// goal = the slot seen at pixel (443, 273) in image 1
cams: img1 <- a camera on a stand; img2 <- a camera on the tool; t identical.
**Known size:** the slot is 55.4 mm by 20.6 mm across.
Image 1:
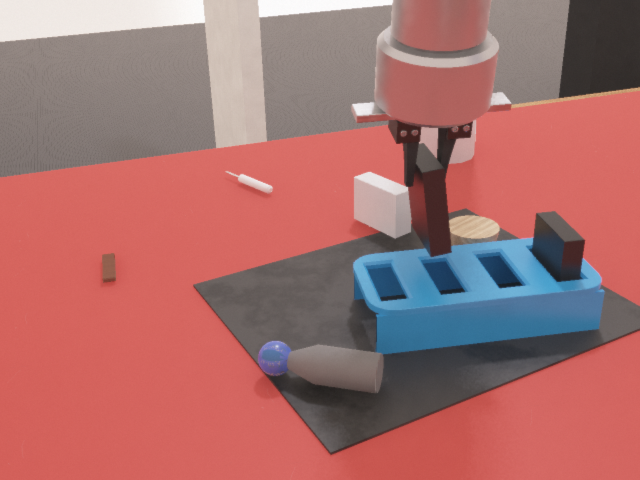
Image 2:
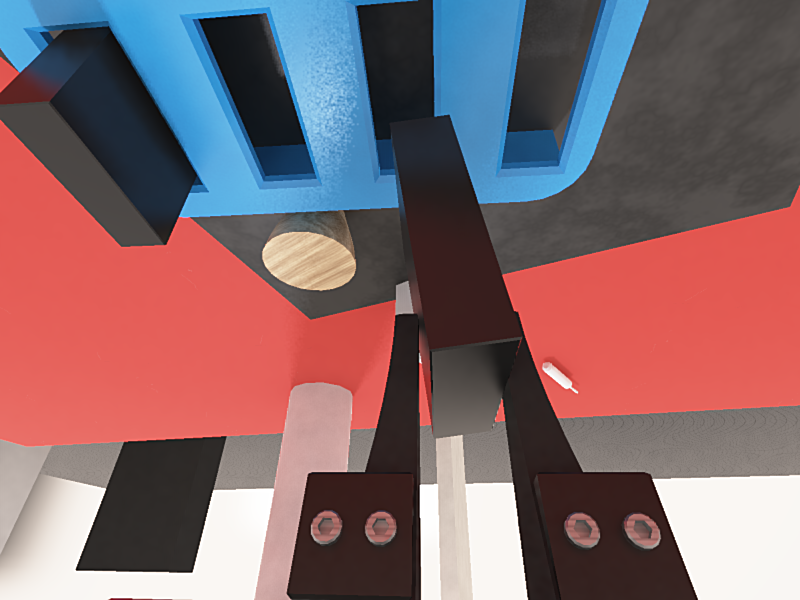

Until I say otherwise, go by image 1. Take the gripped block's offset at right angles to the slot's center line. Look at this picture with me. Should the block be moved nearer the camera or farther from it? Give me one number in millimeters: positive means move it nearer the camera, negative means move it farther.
+13.6 mm

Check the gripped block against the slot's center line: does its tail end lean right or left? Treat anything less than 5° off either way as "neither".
Left

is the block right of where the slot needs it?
no

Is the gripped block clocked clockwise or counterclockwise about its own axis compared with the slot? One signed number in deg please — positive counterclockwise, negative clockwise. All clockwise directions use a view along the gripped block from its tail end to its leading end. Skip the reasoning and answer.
0

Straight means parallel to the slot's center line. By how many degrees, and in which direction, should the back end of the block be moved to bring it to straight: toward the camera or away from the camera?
3°, away from the camera
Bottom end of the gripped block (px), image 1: [431, 239]
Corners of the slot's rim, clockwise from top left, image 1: [420, 257], [445, 255], [469, 290], [441, 293]
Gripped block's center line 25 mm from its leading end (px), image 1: [428, 210]
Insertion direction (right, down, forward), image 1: [0.03, 0.89, 0.45]
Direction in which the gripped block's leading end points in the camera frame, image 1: [0.16, 0.87, 0.47]
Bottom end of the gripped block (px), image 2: [422, 192]
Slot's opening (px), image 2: [401, 106]
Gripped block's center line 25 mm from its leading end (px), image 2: [435, 251]
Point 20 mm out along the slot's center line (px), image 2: [400, 146]
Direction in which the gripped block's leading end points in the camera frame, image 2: [-0.11, -0.81, 0.57]
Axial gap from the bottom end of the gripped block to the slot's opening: 21.4 mm
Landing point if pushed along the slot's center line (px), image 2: [421, 150]
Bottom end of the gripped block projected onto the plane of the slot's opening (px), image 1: [430, 264]

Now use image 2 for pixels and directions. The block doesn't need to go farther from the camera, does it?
No, it doesn't.
